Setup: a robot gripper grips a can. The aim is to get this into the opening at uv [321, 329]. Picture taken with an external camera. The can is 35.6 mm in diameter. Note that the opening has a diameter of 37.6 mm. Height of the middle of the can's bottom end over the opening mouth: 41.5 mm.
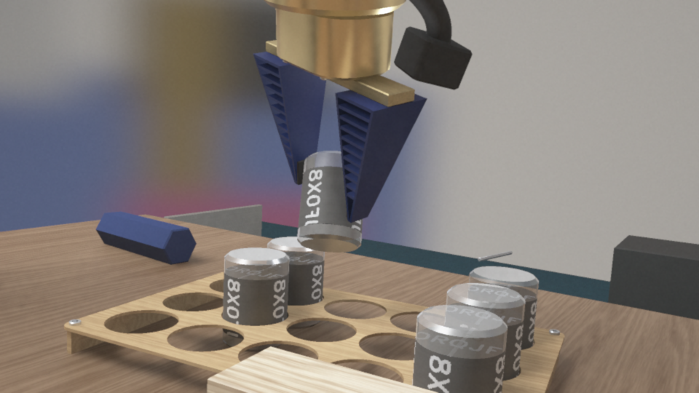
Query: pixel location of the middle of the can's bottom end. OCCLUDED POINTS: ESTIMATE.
(328, 245)
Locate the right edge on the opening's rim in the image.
(356, 330)
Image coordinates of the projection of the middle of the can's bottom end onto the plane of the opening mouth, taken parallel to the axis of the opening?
(325, 318)
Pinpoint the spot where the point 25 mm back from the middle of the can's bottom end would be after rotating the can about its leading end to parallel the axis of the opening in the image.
(331, 201)
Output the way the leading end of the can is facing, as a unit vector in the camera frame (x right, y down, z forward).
[-0.06, 0.95, -0.31]
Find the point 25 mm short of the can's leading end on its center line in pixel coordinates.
(332, 202)
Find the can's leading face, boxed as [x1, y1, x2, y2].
[300, 238, 357, 252]
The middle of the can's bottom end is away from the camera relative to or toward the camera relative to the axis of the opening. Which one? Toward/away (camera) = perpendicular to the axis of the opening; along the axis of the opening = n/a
away
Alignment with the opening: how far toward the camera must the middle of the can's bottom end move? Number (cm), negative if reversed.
+1.84
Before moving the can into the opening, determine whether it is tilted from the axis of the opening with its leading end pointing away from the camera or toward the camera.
toward
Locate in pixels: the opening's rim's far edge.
(322, 317)
